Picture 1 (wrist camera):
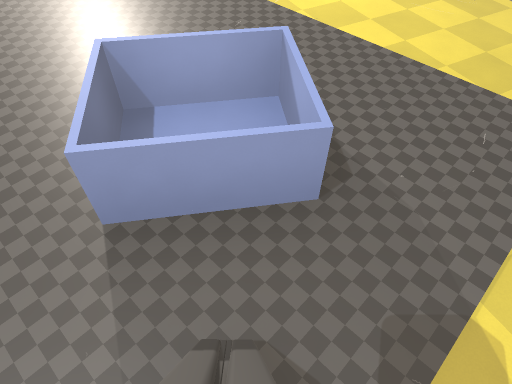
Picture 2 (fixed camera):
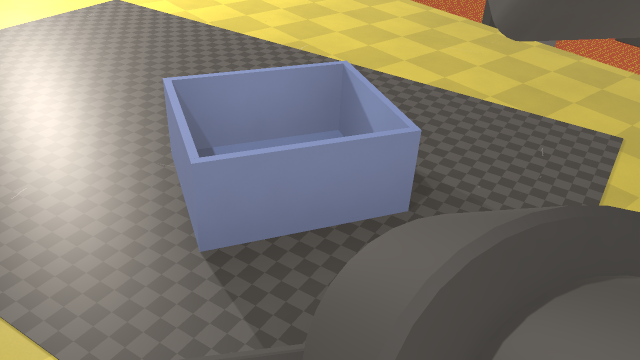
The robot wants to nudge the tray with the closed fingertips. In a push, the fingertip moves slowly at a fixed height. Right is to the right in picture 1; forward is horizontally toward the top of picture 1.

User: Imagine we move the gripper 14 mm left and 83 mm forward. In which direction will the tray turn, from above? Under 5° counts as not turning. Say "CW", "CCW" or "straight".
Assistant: straight

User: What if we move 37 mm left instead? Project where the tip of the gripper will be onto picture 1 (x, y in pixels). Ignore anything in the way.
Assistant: (123, 349)

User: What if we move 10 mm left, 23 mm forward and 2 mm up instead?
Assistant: (204, 288)

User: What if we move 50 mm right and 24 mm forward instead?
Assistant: (353, 288)

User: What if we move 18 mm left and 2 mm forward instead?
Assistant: (176, 345)
